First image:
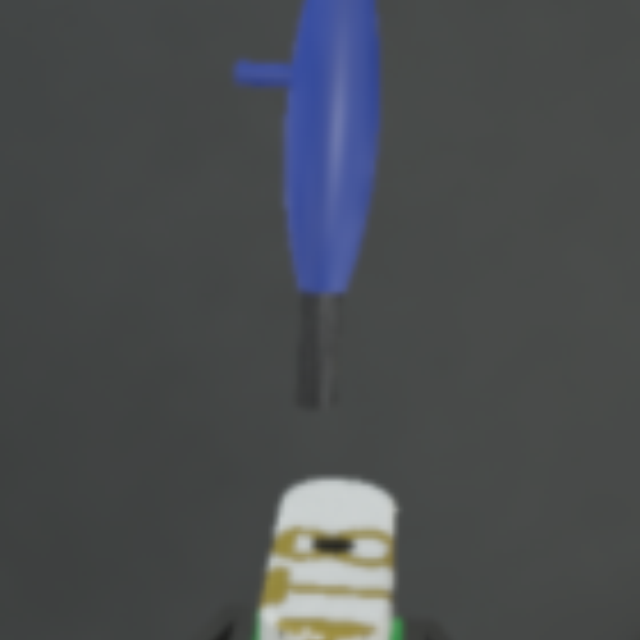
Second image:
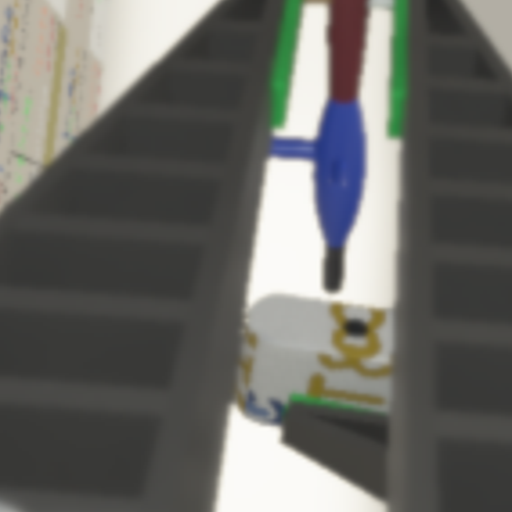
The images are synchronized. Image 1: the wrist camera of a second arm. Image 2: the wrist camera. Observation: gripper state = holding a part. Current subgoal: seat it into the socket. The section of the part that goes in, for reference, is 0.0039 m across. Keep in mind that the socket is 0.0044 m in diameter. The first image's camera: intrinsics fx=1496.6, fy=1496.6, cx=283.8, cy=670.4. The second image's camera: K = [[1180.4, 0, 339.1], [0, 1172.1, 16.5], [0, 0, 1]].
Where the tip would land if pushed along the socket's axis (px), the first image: x=308, y=520
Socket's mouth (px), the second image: x=355, y=328
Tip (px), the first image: x=314, y=405
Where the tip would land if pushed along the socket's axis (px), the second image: x=320, y=335
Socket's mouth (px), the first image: x=333, y=545
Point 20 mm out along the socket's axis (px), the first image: x=345, y=340
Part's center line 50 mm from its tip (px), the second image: x=347, y=28
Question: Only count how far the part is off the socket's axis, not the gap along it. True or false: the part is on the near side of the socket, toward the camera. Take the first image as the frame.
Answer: False
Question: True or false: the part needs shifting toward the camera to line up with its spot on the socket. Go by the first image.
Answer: True
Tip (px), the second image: x=332, y=286
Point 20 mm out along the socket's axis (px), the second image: x=378, y=244
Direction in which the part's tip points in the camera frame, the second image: [-0.04, 0.83, 0.56]
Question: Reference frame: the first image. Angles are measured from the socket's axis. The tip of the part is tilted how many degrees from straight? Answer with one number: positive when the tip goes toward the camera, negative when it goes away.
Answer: +7°
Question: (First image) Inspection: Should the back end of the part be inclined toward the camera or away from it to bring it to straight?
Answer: The back end should be inclined 7° toward the camera.
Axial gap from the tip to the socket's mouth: 11.9 mm
